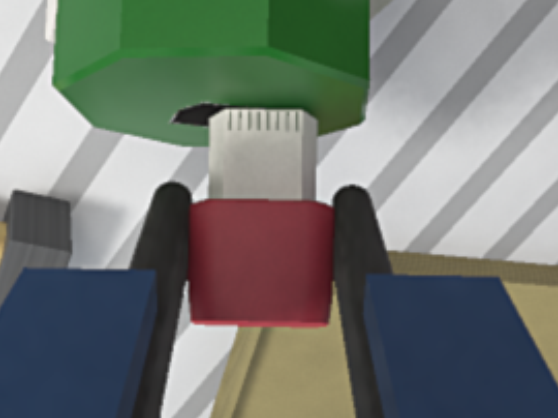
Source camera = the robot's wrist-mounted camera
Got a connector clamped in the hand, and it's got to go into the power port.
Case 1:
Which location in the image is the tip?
(263, 120)
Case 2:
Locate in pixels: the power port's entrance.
(231, 117)
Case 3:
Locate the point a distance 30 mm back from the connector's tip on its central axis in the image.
(260, 281)
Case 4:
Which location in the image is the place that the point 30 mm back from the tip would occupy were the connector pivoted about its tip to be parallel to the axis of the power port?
(260, 281)
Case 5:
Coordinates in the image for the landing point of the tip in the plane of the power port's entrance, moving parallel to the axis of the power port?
(263, 114)
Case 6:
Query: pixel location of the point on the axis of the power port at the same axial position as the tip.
(230, 123)
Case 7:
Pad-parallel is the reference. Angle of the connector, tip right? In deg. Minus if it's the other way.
0
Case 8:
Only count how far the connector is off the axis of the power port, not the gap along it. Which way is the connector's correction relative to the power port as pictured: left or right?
Left
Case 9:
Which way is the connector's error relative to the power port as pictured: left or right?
Right
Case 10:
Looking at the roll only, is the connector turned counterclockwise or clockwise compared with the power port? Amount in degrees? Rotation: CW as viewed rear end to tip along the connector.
counterclockwise, 18°
